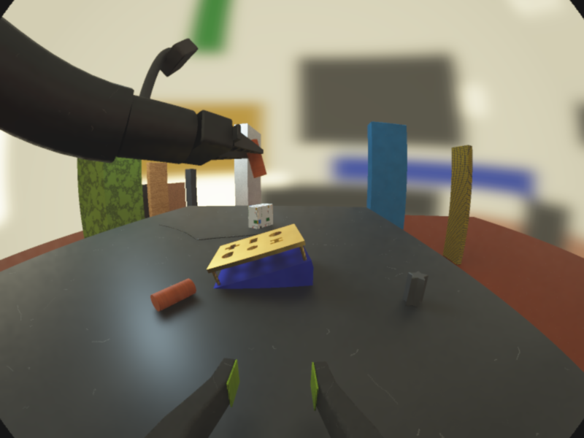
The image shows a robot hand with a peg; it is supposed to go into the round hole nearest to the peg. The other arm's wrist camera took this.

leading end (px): (260, 176)
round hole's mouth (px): (275, 234)
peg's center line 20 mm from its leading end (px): (256, 163)
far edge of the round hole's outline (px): (274, 232)
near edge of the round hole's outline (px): (275, 235)
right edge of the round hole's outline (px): (281, 232)
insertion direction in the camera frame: [0.27, 0.94, 0.22]
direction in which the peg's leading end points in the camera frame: [0.26, 0.95, 0.18]
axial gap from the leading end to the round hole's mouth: 89.6 mm
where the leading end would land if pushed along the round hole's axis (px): (277, 232)
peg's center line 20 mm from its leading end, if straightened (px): (256, 163)
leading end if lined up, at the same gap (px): (257, 177)
